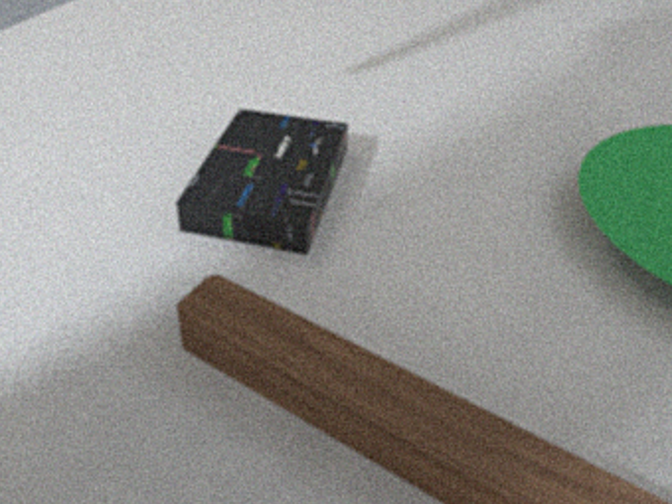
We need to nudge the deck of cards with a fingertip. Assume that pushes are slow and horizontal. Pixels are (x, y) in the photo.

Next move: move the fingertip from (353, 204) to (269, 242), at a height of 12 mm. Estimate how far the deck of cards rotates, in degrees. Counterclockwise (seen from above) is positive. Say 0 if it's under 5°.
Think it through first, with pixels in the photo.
In the photo, it goes mostly left.
The center of mass is at (269, 173).
The push's line passes below the center of mass.
Pushing left, below the center of mass, turns it clockwise.
Answer: -18
